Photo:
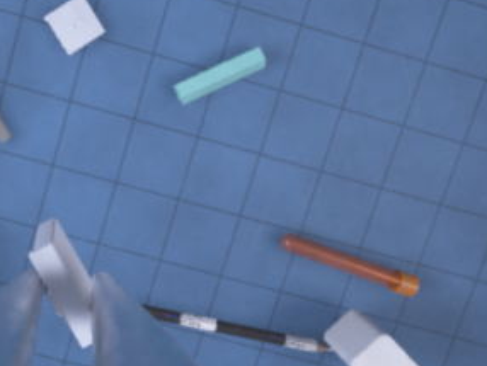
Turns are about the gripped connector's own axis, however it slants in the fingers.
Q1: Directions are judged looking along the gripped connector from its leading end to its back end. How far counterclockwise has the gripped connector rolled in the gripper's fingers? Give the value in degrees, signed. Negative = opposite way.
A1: -31

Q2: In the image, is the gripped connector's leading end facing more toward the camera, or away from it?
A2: away
